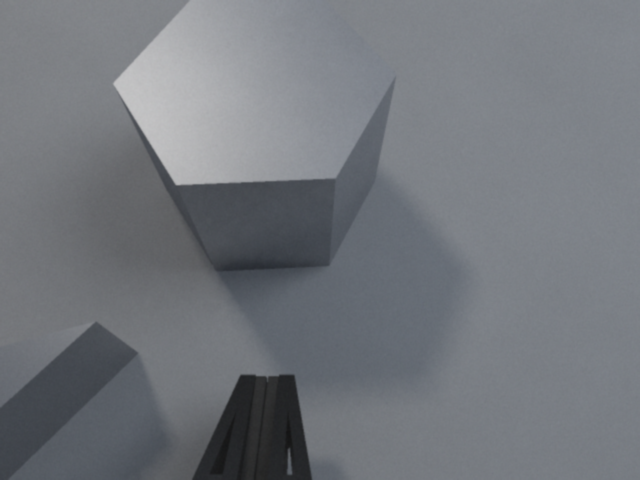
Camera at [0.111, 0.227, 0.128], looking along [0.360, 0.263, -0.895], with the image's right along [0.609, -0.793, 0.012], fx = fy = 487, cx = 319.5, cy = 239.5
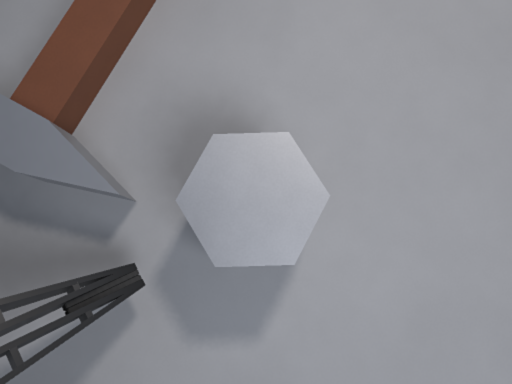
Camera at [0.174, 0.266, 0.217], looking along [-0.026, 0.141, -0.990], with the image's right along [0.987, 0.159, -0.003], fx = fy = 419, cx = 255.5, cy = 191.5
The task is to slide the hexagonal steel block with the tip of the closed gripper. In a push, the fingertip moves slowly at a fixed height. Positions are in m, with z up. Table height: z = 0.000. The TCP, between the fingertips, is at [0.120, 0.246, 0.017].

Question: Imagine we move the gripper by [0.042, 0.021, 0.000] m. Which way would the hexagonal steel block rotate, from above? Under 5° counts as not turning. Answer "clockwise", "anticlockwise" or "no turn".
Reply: anticlockwise

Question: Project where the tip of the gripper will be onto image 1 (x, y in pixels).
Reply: [310, 206]

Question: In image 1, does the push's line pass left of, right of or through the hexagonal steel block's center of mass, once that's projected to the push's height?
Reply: Right of it
